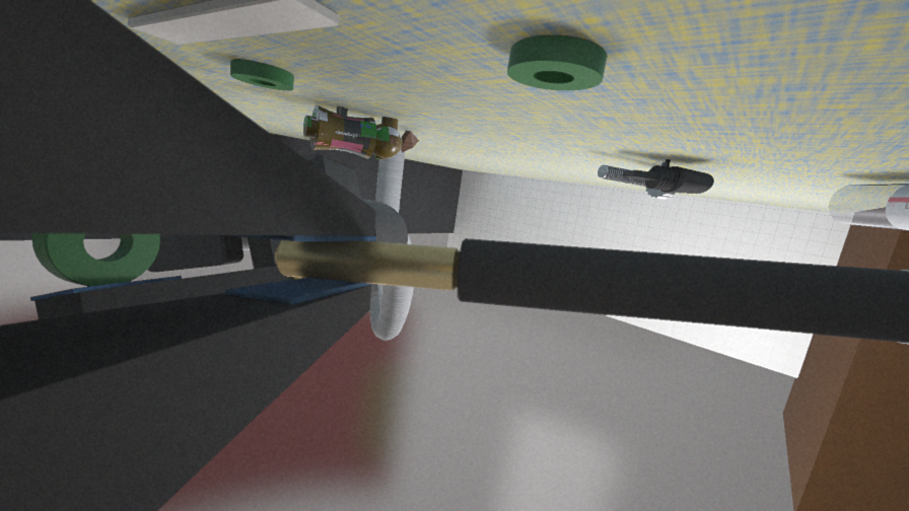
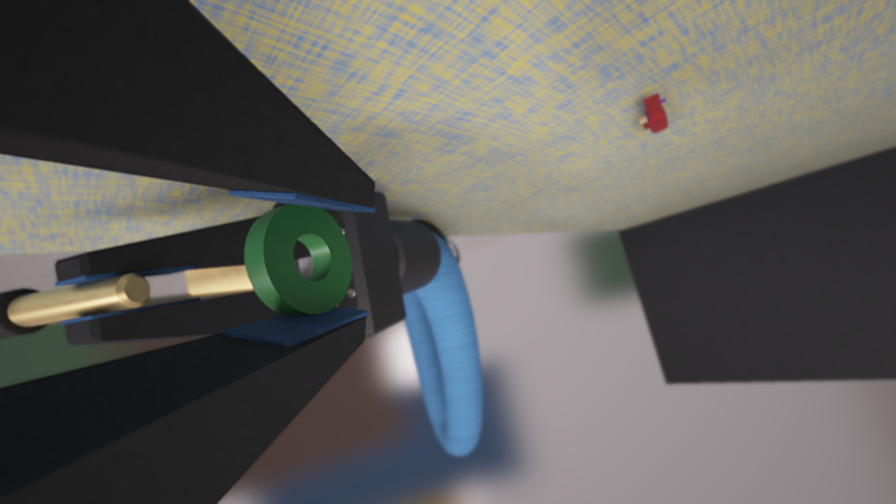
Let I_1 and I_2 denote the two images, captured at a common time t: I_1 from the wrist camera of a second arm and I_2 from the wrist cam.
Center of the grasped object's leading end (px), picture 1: (109, 241)
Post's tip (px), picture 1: (283, 255)
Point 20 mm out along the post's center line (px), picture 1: (213, 249)
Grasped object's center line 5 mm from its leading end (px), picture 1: (99, 239)
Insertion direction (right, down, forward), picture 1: [0.99, 0.08, -0.11]
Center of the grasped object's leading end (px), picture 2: (294, 261)
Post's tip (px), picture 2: (137, 289)
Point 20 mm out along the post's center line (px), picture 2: (191, 279)
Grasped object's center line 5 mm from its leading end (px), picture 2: (308, 258)
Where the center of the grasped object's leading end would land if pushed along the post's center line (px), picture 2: (110, 296)
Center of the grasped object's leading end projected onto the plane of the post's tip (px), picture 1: (299, 257)

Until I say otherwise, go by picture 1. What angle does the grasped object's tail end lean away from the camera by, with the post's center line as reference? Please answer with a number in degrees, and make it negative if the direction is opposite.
13.4

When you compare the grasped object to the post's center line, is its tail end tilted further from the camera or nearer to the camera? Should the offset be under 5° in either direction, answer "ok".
Further

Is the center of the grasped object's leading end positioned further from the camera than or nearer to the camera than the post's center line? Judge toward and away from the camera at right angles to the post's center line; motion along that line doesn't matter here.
Further

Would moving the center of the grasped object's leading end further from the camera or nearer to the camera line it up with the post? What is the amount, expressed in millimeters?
Nearer, 8 mm

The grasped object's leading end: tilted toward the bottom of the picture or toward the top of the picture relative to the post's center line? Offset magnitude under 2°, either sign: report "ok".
Down

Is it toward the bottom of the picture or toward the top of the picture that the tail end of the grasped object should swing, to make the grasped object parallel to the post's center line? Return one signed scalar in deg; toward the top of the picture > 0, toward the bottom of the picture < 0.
-2.6
